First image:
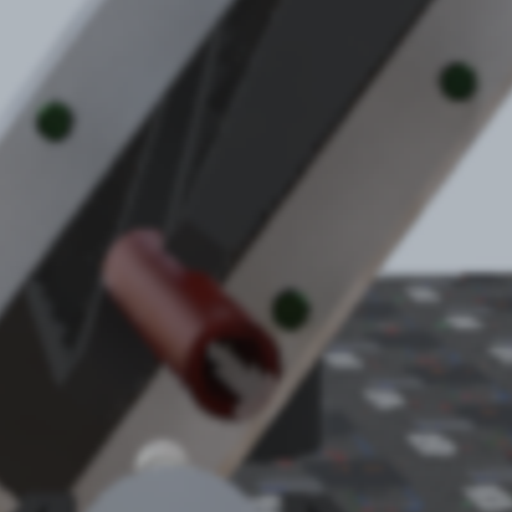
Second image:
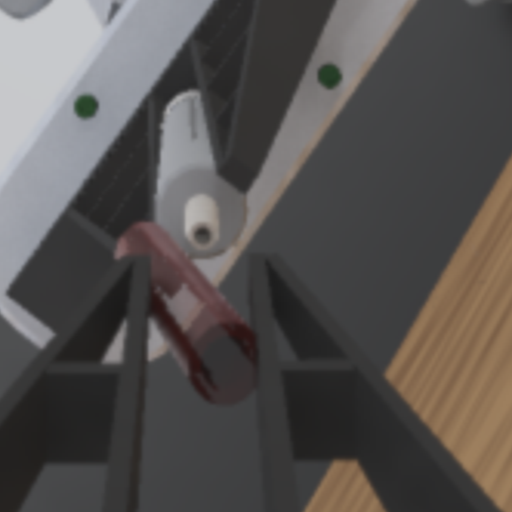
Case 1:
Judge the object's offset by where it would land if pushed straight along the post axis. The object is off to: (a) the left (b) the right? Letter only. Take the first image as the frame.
b
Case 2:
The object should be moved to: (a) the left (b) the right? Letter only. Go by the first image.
a
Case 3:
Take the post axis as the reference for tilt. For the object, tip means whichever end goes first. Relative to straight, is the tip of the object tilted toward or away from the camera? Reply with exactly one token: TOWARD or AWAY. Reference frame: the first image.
TOWARD
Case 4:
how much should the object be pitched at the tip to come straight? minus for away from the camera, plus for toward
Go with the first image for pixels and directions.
-9°
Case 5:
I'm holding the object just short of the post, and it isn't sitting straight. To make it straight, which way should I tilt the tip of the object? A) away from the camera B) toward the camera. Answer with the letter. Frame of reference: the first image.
A
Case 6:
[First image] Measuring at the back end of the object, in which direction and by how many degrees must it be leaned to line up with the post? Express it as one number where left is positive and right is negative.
-8°
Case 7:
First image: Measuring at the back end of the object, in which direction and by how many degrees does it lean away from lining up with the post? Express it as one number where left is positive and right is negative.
+8°
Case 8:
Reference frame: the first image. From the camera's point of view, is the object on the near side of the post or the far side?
The near side.
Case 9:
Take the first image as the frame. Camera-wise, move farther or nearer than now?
Farther
